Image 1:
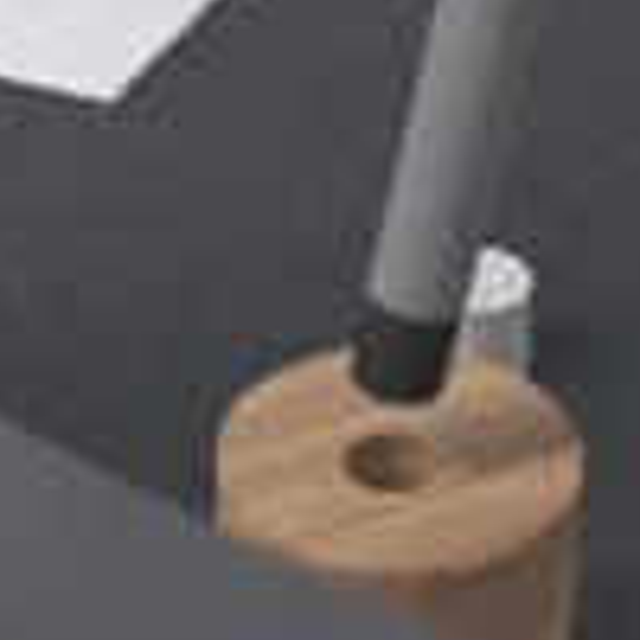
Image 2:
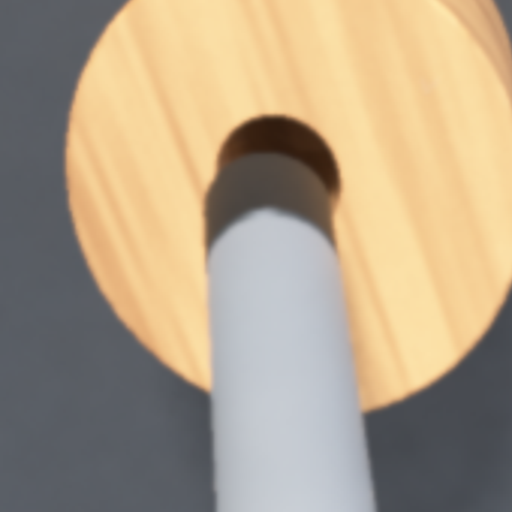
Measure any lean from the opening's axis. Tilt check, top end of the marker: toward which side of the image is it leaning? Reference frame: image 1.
Right

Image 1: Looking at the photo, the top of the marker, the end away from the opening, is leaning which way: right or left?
right

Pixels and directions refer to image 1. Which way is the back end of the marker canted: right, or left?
It's canted right.

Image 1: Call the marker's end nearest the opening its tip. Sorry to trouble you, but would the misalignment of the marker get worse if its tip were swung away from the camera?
No

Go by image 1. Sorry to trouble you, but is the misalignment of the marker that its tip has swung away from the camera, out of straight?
No

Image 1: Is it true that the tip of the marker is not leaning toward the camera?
No
